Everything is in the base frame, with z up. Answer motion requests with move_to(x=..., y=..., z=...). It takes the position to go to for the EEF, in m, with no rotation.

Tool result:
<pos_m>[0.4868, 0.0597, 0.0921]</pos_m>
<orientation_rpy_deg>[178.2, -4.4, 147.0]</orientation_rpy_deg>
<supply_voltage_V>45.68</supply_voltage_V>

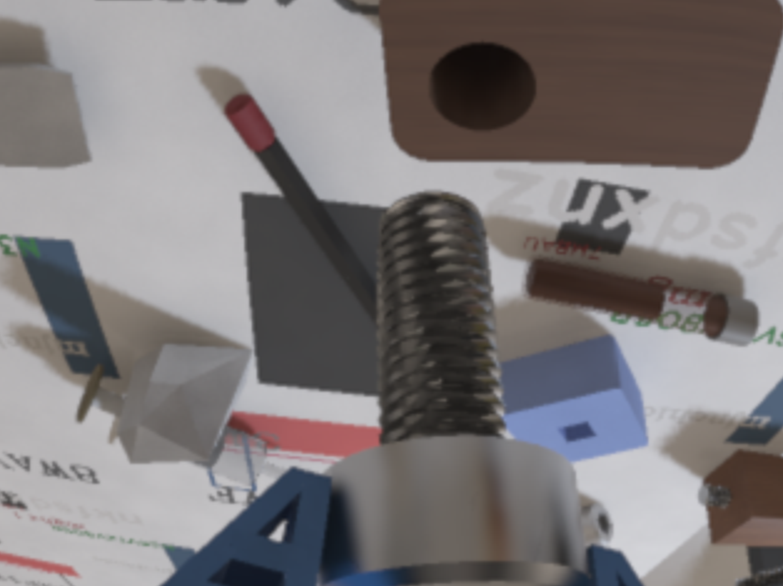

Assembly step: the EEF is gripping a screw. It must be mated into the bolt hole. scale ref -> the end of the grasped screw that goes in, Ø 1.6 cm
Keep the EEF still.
move_to(x=0.4868, y=0.0597, z=0.0921)

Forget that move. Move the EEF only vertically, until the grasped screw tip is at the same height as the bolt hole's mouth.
move_to(x=0.4868, y=0.0597, z=0.0736)
